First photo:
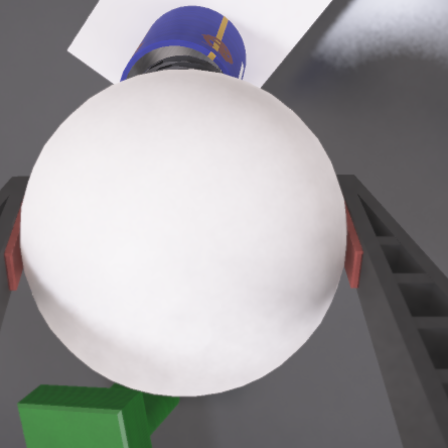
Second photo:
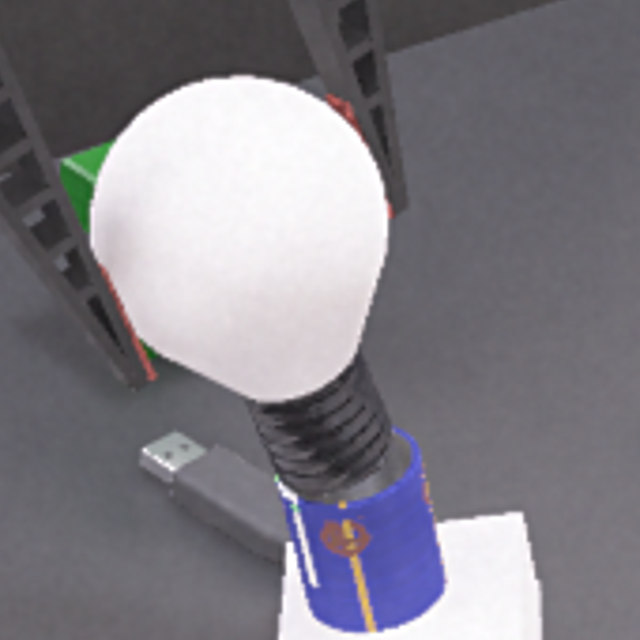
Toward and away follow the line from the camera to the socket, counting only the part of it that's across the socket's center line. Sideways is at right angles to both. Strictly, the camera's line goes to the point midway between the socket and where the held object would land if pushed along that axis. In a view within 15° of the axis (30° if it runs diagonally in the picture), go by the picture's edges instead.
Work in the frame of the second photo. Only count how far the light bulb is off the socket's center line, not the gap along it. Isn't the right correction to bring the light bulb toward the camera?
No
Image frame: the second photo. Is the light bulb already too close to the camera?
Yes
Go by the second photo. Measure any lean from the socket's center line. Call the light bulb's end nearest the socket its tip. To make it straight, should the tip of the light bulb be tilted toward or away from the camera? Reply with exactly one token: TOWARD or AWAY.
TOWARD
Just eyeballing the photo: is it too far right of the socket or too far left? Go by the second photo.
It's too far left.
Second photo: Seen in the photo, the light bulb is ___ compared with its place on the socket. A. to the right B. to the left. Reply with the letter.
B
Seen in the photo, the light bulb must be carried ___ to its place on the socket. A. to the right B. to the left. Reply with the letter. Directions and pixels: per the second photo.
A
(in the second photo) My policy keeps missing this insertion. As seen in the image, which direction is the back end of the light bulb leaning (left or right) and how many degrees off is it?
Left, 8 degrees
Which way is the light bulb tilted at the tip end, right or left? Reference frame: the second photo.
Right
